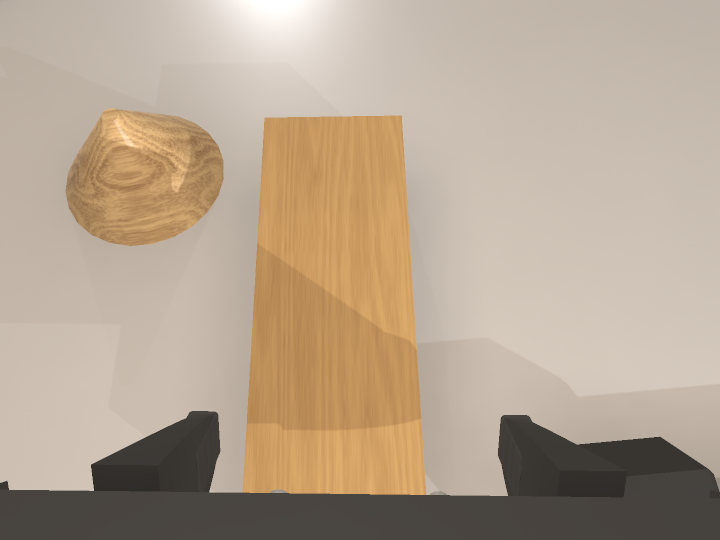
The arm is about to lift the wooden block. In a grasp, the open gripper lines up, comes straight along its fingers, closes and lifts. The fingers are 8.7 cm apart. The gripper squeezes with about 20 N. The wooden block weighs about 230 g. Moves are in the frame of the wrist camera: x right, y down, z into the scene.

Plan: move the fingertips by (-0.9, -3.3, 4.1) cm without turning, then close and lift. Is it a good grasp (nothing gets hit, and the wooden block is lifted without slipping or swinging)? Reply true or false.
true

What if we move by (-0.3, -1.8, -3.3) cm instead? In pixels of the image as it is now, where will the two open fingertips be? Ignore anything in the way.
(176, 396) and (516, 400)

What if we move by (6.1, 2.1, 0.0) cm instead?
(413, 501) and (693, 504)

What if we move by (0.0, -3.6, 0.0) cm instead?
(219, 316) and (498, 320)

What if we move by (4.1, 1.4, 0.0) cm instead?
(350, 477) and (629, 480)
